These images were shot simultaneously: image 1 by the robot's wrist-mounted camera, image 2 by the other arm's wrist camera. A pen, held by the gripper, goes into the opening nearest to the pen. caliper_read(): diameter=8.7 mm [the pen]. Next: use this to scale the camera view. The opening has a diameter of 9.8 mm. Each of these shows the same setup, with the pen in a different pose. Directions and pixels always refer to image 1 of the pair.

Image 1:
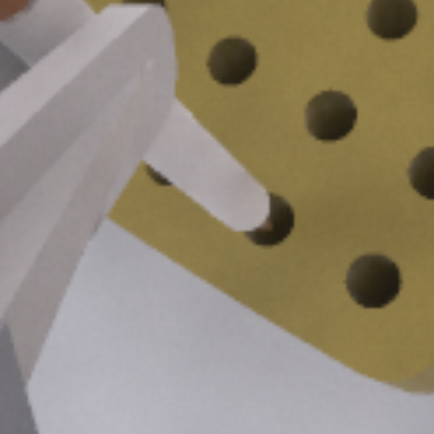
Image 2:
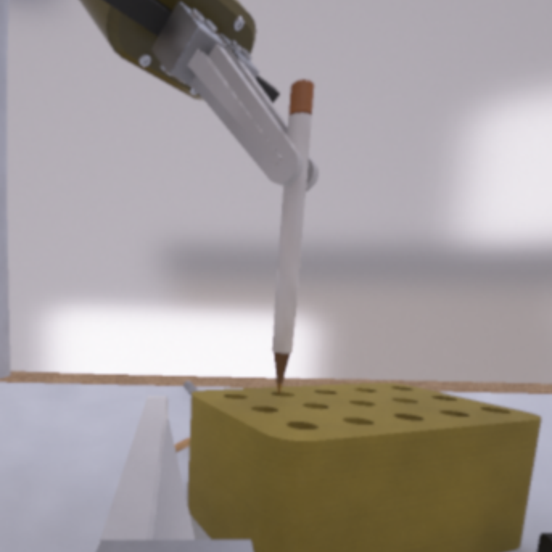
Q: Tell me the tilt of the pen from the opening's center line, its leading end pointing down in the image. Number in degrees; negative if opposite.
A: 1
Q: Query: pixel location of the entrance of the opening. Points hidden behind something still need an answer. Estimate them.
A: (267,219)
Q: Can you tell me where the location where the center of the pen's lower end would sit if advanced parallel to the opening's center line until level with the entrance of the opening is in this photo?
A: (270,227)

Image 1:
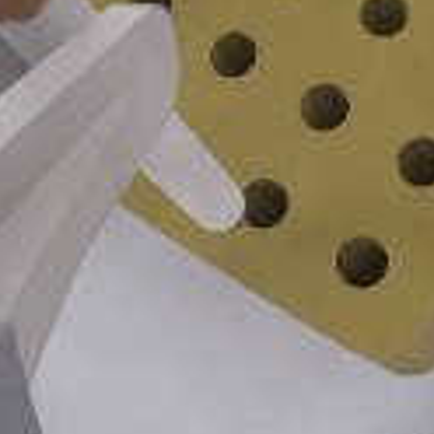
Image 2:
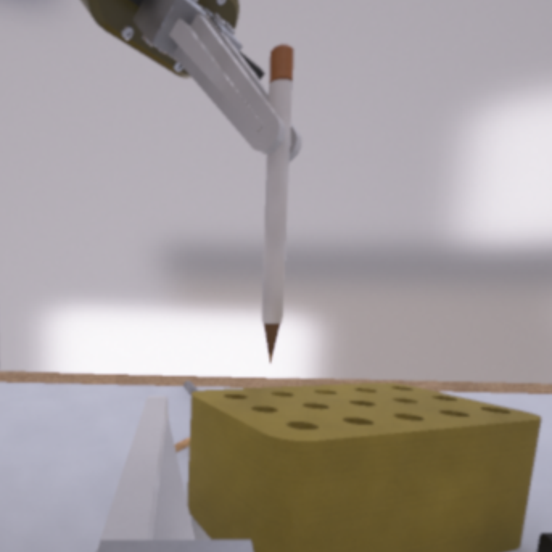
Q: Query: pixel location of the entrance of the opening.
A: (263,203)
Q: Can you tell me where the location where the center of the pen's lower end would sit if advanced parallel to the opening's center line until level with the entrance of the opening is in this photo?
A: (256,239)
